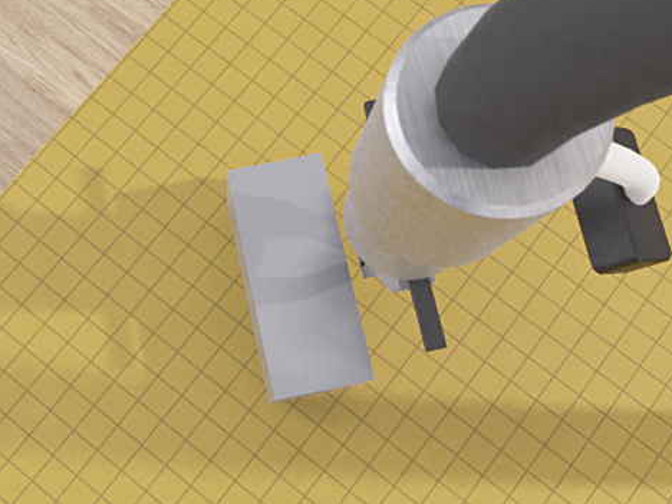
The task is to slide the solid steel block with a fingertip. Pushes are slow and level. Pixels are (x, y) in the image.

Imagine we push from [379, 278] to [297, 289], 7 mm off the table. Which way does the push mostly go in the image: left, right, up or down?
left

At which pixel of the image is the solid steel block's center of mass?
[294, 282]

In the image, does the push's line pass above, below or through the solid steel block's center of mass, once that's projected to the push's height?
Through it

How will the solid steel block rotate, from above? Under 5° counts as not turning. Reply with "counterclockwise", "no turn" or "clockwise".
no turn
